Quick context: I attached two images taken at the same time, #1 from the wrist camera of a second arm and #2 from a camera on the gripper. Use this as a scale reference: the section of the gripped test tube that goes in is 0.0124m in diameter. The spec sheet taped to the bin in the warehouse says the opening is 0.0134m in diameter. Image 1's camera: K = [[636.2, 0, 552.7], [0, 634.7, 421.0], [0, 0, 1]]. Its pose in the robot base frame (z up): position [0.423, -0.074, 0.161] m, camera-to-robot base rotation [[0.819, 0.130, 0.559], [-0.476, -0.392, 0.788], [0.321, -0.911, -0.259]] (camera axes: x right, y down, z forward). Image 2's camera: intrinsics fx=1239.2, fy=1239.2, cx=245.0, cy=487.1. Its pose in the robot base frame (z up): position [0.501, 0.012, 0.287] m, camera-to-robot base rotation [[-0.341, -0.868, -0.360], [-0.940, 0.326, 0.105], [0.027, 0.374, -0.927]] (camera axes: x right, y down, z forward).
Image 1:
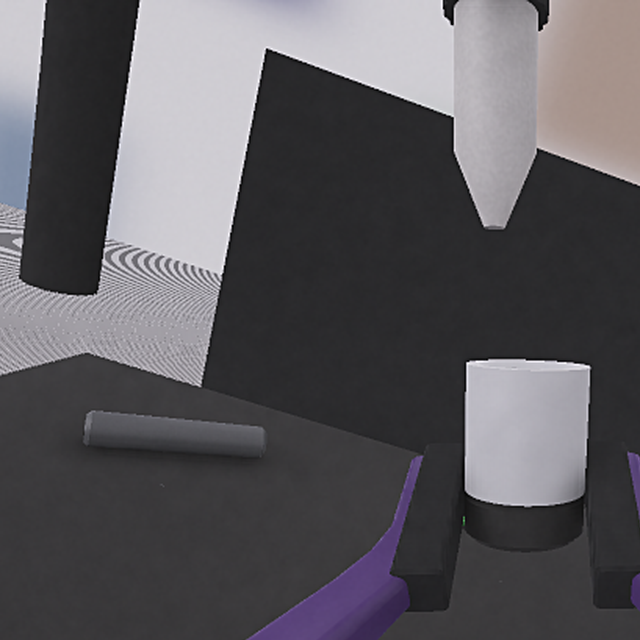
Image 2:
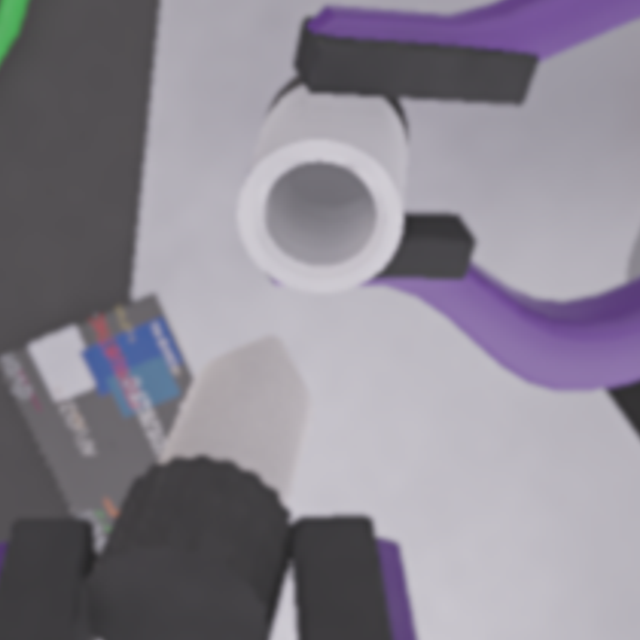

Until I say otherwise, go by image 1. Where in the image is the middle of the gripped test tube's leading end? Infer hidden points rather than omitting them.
(494, 227)
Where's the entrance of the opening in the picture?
(528, 364)
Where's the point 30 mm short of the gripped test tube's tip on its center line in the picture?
(496, 18)
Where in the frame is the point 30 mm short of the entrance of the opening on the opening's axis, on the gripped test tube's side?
(534, 160)
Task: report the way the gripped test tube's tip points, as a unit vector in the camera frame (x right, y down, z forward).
[-0.02, 0.99, 0.11]
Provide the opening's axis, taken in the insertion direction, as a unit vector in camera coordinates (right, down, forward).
[-0.03, 0.99, 0.17]
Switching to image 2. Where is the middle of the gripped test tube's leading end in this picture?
(271, 347)
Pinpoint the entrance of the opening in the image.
(319, 219)
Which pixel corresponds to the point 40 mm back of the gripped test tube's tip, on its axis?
(183, 599)
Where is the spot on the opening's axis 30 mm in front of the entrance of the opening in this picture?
(292, 352)
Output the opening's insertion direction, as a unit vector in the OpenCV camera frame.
[0.13, -0.60, 0.79]
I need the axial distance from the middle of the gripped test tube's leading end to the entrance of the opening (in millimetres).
20.5 mm
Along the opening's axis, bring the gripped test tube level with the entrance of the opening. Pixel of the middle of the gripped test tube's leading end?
(291, 259)
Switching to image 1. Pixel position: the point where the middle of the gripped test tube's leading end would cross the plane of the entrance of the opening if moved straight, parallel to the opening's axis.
(491, 362)
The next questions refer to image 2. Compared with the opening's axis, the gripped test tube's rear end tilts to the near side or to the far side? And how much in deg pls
far side, 1°
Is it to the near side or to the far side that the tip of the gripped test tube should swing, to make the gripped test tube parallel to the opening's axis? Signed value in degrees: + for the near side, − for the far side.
-1
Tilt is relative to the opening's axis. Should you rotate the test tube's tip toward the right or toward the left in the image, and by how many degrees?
Toward the left, 4°
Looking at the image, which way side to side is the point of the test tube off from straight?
Right
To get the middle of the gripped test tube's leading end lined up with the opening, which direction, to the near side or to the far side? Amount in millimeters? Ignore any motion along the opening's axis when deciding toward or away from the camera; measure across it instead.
near side, 5.8 mm
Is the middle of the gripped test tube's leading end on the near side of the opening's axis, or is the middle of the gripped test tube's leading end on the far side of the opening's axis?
far side
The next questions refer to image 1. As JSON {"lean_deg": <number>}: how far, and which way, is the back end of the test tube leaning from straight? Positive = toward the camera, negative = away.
{"lean_deg": -4}
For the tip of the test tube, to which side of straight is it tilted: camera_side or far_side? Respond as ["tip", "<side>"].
["tip", "camera_side"]
